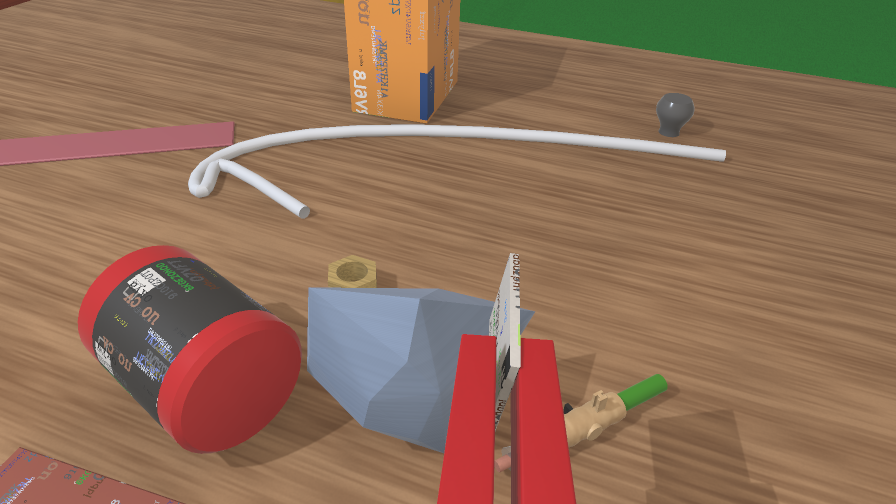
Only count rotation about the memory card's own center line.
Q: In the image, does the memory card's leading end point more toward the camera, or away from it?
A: Away
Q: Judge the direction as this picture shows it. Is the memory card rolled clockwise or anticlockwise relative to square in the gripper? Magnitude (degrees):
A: Clockwise, 8 degrees
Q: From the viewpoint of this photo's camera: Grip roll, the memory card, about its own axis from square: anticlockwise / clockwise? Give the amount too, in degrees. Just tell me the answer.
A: Clockwise, 8 degrees
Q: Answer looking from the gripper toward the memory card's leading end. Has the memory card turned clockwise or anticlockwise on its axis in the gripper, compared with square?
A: Clockwise
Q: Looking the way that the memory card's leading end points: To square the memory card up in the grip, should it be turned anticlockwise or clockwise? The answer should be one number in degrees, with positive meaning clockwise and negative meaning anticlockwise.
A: -8
